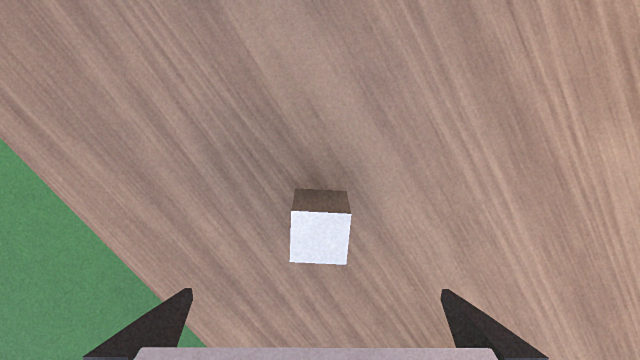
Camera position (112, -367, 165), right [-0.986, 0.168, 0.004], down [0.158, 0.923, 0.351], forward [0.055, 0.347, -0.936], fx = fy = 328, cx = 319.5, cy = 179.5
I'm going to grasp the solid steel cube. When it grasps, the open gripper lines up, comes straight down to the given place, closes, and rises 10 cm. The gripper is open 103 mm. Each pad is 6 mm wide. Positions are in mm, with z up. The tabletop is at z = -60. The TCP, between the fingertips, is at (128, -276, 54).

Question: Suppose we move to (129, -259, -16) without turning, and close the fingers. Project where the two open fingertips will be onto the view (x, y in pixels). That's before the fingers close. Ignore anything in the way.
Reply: (238, 239) and (401, 240)

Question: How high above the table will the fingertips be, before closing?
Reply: 44 mm

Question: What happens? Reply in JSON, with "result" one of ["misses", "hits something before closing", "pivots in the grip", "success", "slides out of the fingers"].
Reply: {"result": "misses"}

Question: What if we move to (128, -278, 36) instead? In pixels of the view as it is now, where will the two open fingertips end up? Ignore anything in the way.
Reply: (206, 263) and (427, 264)

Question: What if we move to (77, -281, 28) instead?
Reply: (311, 233) and (527, 234)
